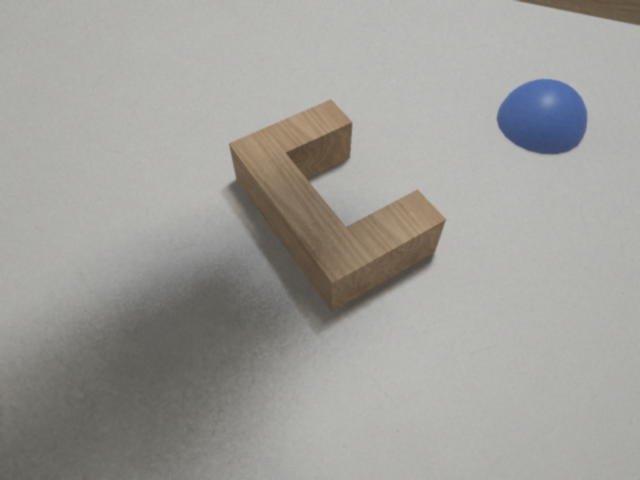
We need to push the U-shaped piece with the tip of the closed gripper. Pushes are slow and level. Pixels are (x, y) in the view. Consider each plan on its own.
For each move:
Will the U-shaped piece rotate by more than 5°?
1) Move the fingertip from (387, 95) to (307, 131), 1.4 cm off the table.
Yes
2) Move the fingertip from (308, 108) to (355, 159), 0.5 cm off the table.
Yes
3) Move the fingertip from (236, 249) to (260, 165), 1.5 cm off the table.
Yes
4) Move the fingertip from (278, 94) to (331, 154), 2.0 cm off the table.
Yes
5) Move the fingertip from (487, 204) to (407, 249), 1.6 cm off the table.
Yes
